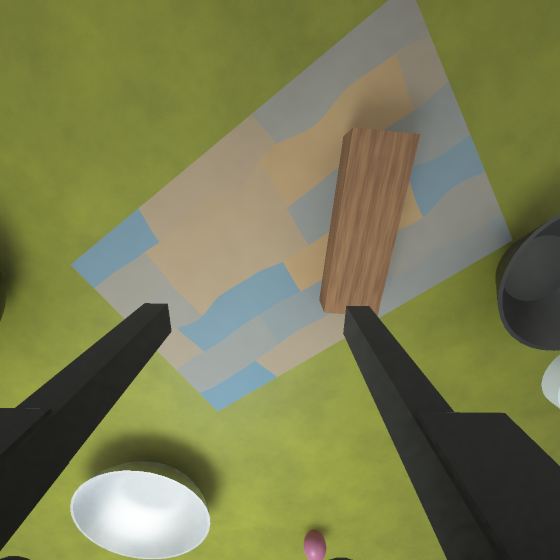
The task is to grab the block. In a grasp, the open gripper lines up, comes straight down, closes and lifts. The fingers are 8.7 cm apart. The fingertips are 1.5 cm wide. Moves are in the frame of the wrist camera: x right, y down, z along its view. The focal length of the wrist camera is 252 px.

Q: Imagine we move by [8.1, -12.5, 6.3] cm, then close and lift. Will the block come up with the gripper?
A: Yes

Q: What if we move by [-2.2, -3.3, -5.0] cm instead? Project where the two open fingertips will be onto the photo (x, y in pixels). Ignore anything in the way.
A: [27, 230] and [312, 234]

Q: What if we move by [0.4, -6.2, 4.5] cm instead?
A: [204, 215] and [332, 217]

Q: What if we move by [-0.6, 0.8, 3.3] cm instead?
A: [183, 320] and [320, 322]

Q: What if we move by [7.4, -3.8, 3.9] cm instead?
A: [309, 249] and [441, 251]
